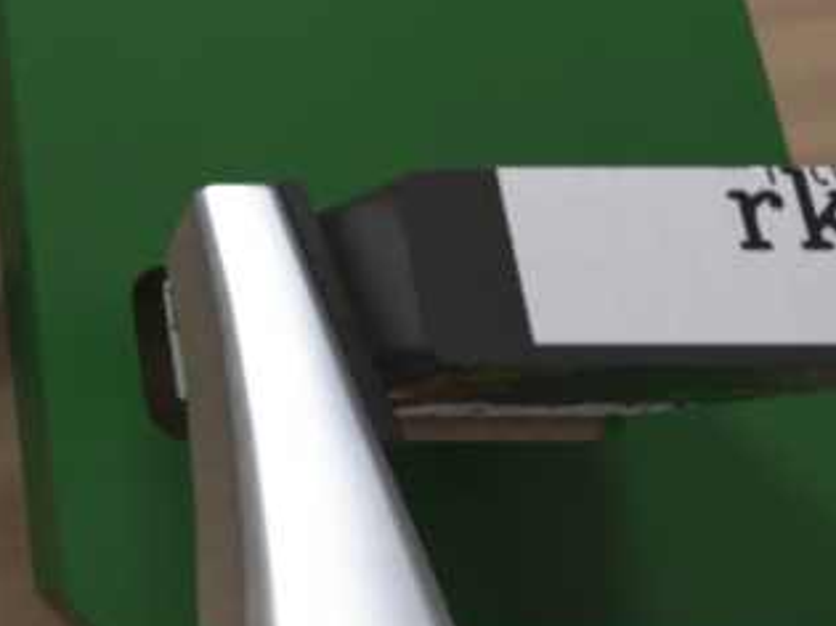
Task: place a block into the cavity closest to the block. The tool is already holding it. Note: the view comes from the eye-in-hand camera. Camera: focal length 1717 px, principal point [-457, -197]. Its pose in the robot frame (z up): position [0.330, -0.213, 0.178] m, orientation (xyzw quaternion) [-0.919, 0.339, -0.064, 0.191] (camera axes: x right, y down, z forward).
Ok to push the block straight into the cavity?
Yes. It's lined up and straight, so push it straight in.

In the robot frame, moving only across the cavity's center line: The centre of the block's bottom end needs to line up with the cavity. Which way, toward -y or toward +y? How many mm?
0.2 mm -y

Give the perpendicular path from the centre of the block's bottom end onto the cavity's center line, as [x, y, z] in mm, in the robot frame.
[-0.2, -0.2, 0.0]

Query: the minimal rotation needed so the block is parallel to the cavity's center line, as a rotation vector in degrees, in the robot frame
[0, 0, 0]

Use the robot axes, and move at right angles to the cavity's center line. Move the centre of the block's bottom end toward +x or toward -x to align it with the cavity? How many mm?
0.2 mm -x

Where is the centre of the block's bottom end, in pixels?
[399, 342]

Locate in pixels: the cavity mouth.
[376, 351]

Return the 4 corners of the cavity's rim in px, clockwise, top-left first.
[126, 265], [596, 264], [637, 440], [149, 441]

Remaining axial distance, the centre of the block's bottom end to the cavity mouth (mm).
4.6 mm

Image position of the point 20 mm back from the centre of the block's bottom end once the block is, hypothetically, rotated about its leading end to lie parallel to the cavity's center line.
[518, 314]

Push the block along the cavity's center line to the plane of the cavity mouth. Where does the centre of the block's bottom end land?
[376, 347]
